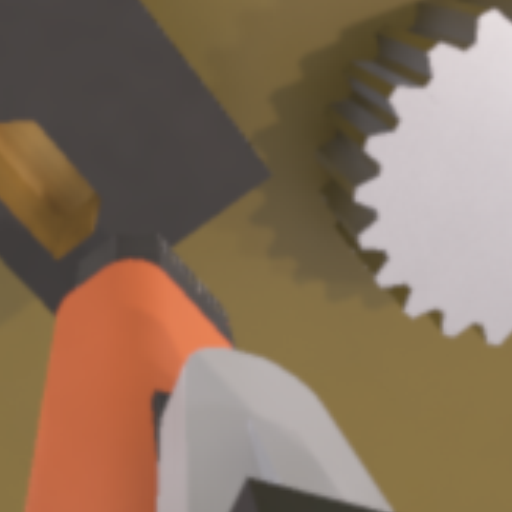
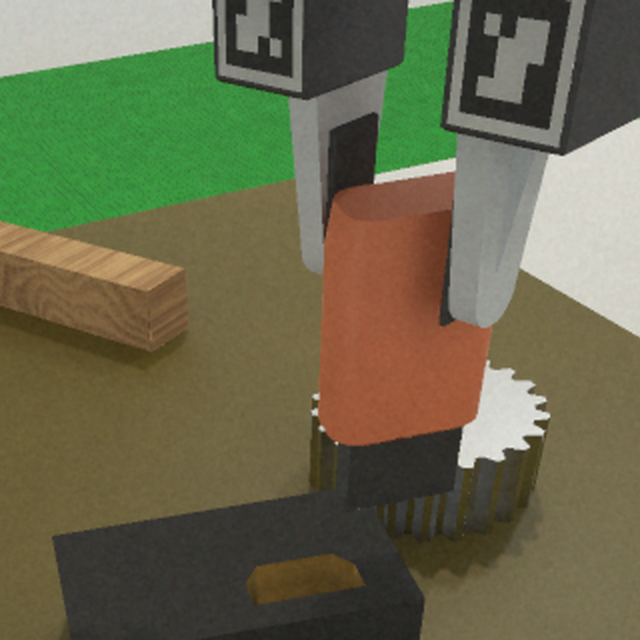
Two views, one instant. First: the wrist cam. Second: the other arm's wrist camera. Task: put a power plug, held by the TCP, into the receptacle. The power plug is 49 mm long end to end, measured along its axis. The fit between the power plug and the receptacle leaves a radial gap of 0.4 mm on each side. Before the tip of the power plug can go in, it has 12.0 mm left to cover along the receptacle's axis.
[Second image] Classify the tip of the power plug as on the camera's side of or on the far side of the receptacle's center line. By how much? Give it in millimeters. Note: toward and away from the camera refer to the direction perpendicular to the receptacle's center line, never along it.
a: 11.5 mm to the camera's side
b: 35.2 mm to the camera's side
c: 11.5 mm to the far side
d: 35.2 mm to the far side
c
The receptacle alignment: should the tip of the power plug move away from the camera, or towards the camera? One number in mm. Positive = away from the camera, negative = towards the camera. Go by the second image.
-11.5
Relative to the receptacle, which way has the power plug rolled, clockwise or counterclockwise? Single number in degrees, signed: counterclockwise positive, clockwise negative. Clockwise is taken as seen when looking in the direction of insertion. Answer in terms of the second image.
1
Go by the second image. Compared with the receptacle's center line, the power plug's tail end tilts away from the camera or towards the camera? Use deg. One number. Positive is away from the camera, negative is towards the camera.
-3
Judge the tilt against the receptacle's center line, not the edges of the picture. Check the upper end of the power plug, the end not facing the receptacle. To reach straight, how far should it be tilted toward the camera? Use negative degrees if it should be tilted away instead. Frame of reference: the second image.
-3°
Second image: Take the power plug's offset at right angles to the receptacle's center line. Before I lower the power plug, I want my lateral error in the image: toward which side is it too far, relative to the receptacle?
The right.
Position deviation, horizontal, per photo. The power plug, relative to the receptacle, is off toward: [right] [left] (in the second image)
Right
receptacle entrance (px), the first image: (38, 184)
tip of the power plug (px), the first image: (160, 293)
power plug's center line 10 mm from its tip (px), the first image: (165, 340)
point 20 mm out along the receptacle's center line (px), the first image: (25, 250)
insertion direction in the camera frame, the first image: [0.00, -0.35, 0.94]
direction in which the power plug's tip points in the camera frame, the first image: [0.04, -0.36, 0.93]
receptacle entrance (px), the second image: (301, 577)
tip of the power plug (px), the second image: (389, 486)
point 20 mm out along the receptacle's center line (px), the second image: (304, 481)
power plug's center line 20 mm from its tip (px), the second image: (400, 383)
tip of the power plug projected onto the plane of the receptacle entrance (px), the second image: (384, 542)
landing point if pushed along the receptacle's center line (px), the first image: (152, 250)
